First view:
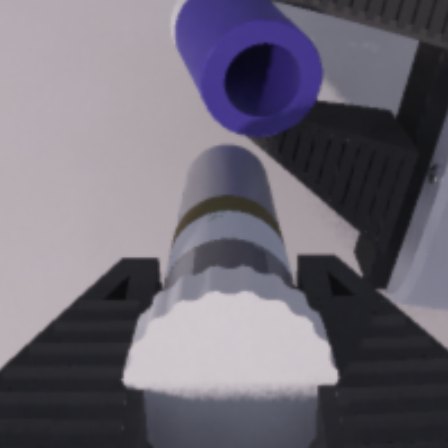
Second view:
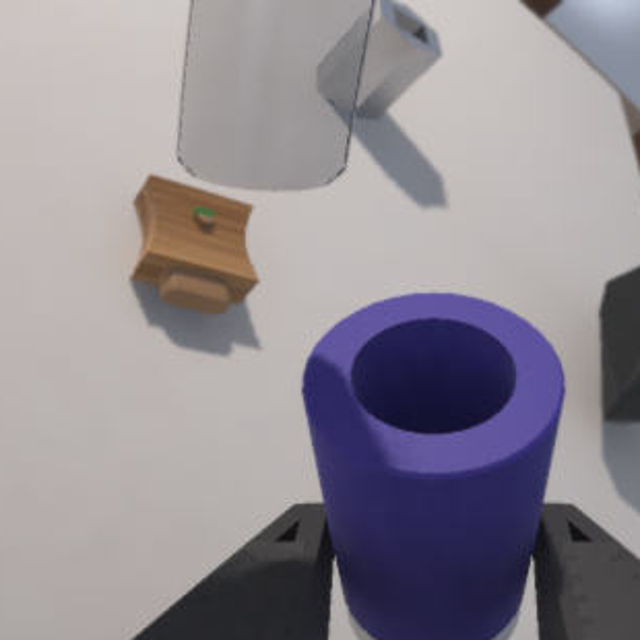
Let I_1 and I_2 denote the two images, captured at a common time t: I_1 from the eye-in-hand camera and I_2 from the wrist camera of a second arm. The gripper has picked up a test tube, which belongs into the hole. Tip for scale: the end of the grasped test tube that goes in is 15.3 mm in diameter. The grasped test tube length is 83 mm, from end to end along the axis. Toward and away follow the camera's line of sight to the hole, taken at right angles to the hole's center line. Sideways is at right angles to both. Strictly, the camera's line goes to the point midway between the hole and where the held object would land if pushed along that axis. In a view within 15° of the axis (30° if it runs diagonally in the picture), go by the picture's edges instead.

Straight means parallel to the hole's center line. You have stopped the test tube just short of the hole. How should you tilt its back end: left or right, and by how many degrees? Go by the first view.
Right, 3.1°

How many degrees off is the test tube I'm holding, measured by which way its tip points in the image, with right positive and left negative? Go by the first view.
3.1°

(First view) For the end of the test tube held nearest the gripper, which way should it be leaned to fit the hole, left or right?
right

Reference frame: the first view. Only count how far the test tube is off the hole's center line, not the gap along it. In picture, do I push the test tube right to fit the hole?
Yes

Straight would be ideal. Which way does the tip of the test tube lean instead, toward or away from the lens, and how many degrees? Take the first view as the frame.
Away from the lens, 17.6°

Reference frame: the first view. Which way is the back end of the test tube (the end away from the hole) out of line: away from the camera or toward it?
Toward it

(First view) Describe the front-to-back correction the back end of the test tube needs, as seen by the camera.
Leaning away from the camera

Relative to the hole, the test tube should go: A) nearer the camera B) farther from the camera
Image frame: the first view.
A
